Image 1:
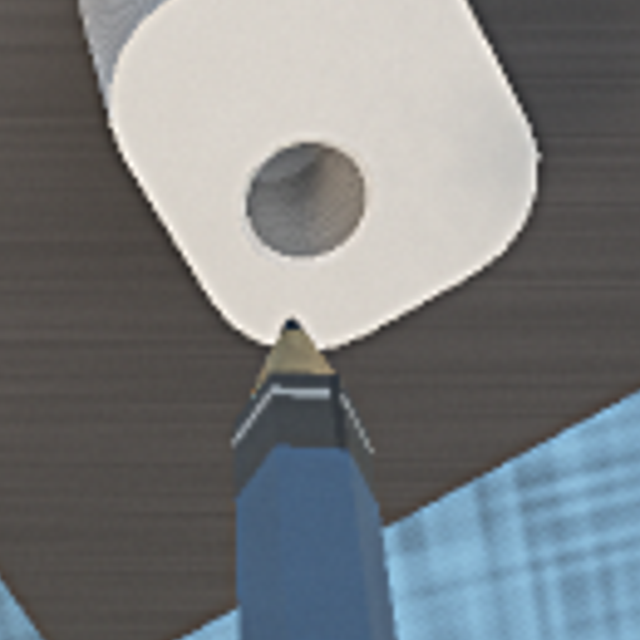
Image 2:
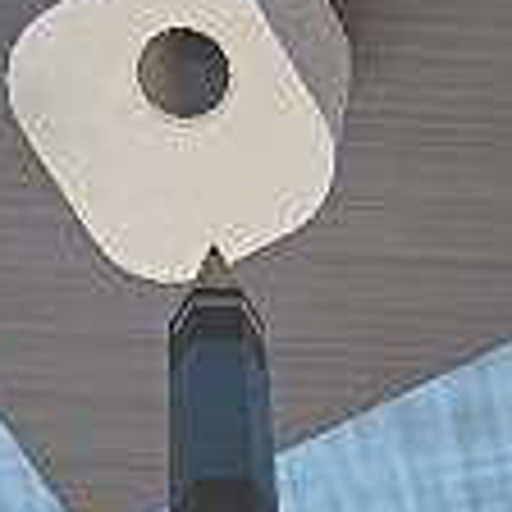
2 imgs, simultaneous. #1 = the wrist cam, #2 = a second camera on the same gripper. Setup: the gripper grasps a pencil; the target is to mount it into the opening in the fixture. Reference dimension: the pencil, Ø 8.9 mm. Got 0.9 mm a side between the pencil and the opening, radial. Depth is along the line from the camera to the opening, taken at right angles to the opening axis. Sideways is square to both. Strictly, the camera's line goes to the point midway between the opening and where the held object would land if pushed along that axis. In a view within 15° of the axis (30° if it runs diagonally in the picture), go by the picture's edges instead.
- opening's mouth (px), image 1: [308, 204]
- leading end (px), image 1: [291, 322]
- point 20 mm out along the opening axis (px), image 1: [347, 291]
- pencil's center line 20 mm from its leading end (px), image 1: [301, 438]
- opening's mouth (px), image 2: [182, 75]
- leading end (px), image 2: [213, 249]
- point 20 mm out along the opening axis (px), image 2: [160, 134]
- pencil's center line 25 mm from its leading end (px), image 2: [217, 358]
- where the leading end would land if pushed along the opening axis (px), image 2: [248, 122]
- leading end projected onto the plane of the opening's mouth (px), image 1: [224, 148]

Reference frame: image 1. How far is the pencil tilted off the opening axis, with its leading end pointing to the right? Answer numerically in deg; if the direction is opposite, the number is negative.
+6

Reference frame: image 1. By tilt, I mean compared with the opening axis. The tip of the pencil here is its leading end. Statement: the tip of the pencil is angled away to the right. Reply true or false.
true

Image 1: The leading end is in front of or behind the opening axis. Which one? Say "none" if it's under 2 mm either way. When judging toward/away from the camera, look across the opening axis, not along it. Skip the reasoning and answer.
in front

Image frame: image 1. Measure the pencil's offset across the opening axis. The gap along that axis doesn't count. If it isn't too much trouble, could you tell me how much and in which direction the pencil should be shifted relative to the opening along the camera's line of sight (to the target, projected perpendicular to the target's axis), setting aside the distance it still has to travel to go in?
7.9 mm away from the camera

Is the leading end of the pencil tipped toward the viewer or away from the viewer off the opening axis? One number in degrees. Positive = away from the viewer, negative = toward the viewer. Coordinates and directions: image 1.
+3

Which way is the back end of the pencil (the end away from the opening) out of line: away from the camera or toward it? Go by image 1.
Toward it

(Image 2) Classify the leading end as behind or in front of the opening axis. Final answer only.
behind

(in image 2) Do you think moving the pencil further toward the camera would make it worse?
No
